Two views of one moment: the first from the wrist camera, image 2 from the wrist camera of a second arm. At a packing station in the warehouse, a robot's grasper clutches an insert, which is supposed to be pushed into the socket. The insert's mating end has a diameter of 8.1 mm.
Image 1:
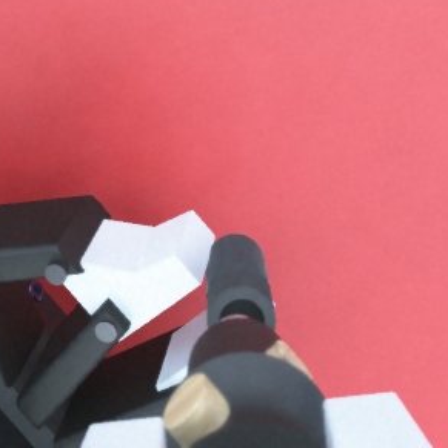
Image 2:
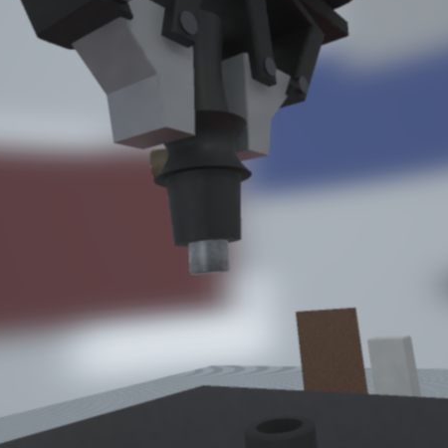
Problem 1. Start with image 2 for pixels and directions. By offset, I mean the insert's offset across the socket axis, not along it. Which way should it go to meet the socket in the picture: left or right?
Right
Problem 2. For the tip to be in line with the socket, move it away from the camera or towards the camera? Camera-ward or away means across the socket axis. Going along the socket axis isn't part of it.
Towards
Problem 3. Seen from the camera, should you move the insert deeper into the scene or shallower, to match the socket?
Shallower
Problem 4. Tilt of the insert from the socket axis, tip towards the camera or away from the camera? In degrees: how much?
0 degrees
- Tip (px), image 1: (236, 342)
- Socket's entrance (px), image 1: (241, 322)
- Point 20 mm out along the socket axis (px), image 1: (250, 396)
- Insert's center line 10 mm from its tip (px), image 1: (241, 388)
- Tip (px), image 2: (210, 272)
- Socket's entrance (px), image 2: (279, 425)
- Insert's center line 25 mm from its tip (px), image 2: (201, 155)
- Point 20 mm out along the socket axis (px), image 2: (267, 307)
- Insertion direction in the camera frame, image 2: [0.10, 0.97, -0.24]
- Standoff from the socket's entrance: 0.028 m
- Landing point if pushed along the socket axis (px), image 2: (220, 421)
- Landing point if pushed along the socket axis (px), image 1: (228, 252)
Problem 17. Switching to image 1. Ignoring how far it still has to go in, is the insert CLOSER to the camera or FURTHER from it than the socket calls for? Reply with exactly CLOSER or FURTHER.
CLOSER
